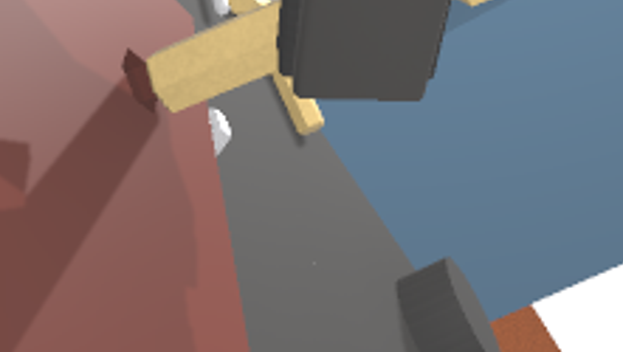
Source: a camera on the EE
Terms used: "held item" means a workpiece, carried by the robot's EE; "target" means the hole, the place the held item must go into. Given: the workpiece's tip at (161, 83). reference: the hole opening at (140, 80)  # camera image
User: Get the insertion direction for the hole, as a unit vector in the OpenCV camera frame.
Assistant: [-0.86, 0.35, 0.37]

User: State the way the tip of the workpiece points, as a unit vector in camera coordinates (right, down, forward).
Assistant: [-0.87, 0.35, 0.36]

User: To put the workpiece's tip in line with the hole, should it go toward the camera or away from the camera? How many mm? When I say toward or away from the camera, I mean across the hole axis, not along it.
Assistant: Toward, 2.0 mm

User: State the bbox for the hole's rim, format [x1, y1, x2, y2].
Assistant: [122, 49, 158, 112]

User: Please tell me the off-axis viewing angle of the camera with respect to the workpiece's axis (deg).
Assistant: 69°

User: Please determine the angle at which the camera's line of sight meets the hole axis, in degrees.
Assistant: 67°

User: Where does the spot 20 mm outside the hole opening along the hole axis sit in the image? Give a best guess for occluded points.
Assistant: (280, 20)

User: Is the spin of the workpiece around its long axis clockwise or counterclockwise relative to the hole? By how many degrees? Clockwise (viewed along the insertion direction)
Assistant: Clockwise, 17°

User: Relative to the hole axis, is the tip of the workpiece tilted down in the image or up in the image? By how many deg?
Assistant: 0°

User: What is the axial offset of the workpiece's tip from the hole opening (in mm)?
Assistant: 1.6 mm

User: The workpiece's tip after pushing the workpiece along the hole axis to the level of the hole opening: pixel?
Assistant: (150, 87)

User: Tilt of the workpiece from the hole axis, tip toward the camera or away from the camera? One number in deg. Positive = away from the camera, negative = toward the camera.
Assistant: -1
